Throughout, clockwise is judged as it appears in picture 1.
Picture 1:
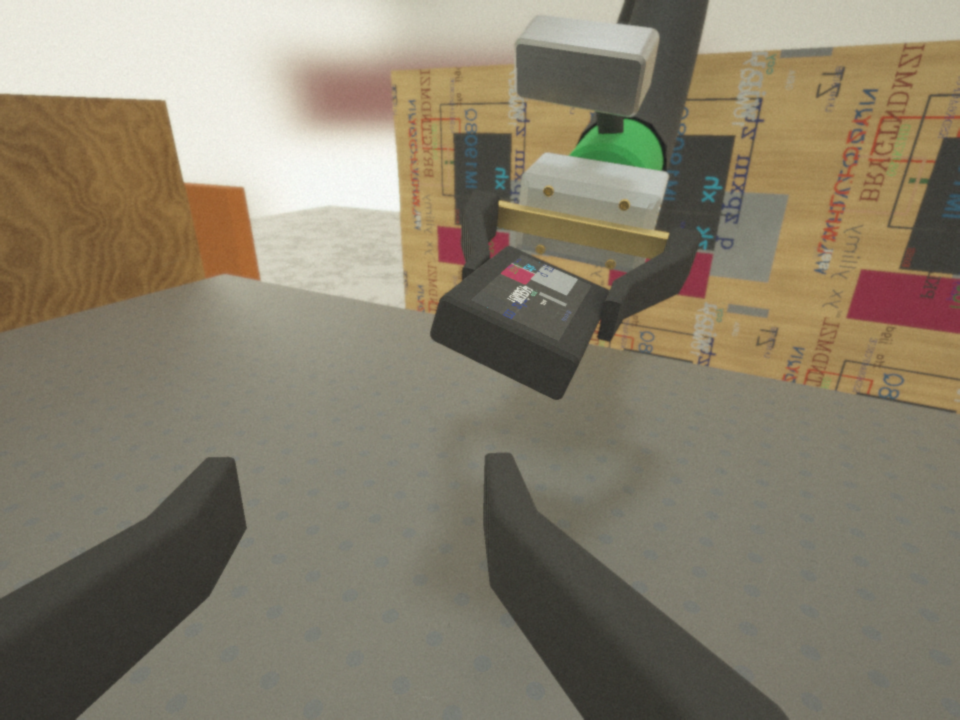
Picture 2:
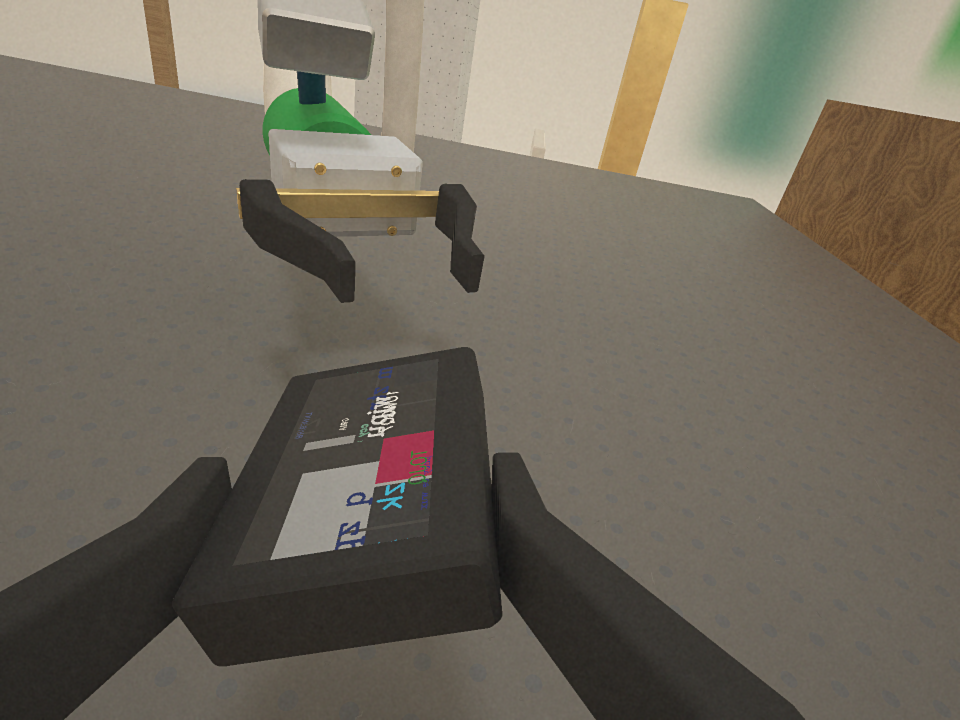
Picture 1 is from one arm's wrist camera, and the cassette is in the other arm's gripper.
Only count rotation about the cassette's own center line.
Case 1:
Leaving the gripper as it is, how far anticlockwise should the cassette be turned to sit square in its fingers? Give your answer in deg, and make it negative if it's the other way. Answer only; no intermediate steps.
+11.5
